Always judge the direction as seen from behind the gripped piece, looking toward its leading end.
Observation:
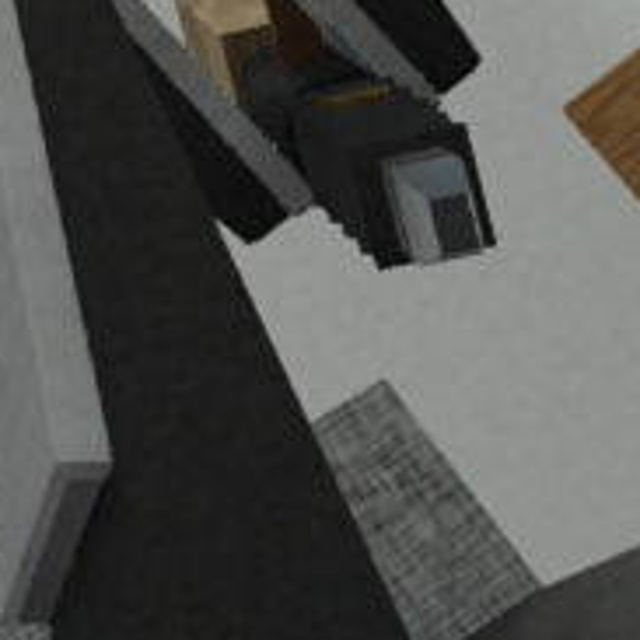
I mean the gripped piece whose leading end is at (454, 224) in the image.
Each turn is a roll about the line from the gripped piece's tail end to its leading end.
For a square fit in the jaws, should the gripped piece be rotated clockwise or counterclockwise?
Clockwise
